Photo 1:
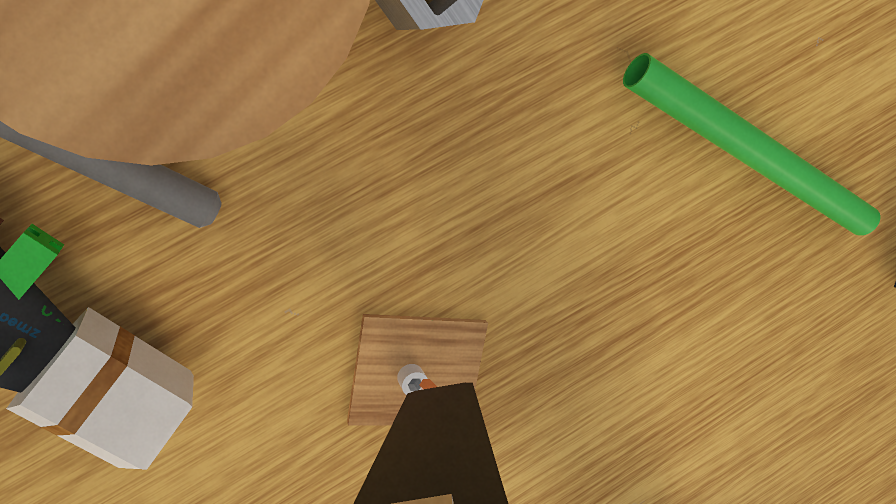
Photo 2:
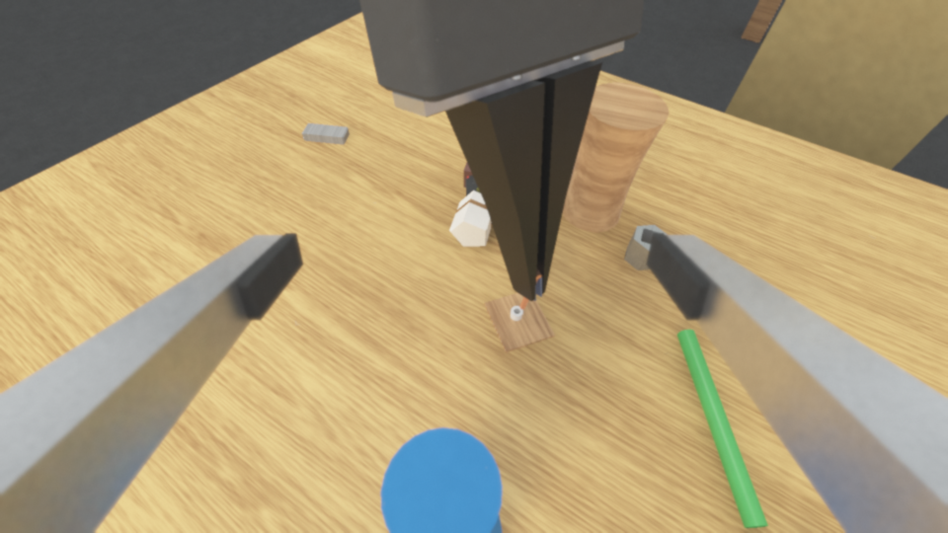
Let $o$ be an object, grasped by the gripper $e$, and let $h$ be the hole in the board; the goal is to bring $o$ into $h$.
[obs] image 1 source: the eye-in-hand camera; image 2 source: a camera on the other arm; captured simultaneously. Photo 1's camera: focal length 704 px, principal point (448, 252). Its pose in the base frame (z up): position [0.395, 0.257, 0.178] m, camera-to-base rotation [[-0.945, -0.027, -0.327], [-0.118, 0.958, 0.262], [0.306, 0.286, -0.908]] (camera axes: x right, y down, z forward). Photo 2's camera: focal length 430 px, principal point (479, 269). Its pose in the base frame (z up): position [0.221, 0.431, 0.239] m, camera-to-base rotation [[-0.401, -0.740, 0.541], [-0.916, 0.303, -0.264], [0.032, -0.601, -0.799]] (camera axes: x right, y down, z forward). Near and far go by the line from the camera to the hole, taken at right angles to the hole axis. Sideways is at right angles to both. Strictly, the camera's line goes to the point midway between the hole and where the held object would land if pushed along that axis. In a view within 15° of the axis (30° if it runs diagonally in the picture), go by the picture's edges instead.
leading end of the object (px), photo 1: (425, 384)
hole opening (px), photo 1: (415, 384)
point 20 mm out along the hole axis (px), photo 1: (436, 421)
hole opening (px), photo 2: (517, 311)
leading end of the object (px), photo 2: (522, 307)
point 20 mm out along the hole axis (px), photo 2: (520, 293)
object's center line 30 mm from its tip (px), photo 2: (535, 278)
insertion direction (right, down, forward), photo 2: [-0.03, 0.60, 0.80]
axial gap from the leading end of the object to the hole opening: 5 mm
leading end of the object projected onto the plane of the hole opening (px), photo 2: (521, 311)
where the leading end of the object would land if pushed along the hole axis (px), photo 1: (420, 376)
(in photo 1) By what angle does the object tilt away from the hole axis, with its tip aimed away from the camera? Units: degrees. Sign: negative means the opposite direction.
6
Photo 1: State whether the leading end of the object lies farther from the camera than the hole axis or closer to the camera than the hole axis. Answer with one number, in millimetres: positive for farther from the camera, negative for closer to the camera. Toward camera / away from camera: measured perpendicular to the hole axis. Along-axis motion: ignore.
-1
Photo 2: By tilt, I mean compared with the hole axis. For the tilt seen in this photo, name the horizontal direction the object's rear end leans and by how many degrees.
Right, 7°
